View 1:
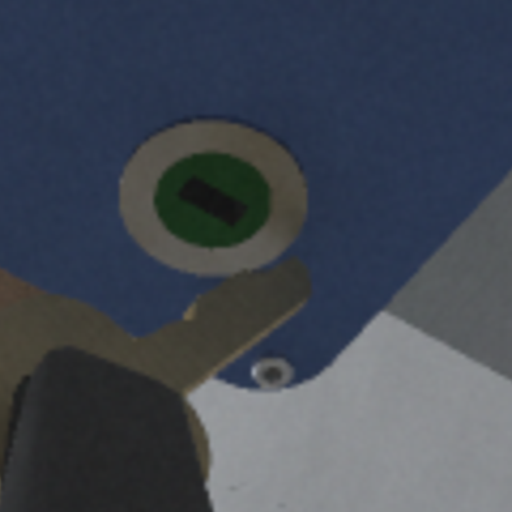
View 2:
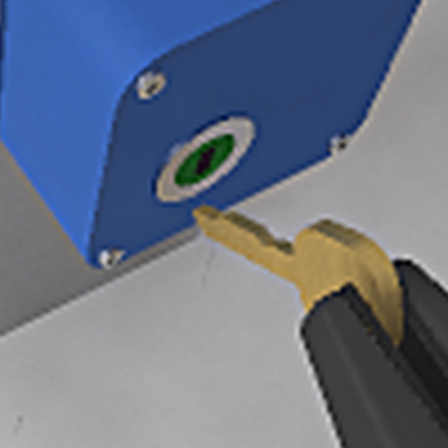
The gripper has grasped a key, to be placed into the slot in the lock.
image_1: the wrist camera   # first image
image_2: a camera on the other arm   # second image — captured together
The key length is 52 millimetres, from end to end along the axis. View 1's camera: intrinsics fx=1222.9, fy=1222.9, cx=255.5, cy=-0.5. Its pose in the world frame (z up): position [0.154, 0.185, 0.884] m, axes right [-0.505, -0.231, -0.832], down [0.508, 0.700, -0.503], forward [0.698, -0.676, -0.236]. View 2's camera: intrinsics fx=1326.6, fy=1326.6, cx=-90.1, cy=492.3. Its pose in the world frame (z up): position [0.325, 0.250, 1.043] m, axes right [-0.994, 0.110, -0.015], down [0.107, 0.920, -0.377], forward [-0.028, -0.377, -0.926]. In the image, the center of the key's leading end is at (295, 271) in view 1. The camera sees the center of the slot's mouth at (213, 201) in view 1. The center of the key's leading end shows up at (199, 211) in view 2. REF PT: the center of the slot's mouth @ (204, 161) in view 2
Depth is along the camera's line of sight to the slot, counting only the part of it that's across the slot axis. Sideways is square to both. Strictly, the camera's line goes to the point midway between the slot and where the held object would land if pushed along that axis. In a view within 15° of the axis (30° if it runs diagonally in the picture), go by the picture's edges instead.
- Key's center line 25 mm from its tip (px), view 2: (284, 256)
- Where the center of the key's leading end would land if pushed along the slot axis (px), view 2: (190, 199)

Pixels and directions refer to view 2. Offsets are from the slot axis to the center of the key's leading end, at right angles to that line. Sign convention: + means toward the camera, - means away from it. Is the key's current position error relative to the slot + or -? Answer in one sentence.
The error is -.

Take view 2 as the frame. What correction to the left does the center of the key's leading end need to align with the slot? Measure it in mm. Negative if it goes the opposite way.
-6
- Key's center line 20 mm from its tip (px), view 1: (203, 334)

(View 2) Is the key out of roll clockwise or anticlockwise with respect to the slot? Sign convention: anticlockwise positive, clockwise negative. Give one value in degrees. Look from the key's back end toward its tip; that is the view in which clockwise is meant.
1
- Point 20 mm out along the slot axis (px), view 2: (268, 244)

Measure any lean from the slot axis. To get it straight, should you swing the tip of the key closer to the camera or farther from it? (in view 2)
closer
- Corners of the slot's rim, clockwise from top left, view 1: (192, 174), (250, 206), (233, 227), (175, 195)
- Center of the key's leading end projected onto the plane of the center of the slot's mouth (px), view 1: (294, 252)

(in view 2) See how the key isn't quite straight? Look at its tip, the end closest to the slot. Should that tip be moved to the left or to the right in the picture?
Right

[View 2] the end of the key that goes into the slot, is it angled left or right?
left
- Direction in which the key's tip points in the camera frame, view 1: [0.46, -0.10, 0.88]
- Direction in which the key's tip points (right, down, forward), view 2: [-0.41, -0.47, 0.78]

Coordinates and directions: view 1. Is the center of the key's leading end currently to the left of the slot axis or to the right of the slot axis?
Right

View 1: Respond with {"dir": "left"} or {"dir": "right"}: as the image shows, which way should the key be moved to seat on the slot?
{"dir": "left"}
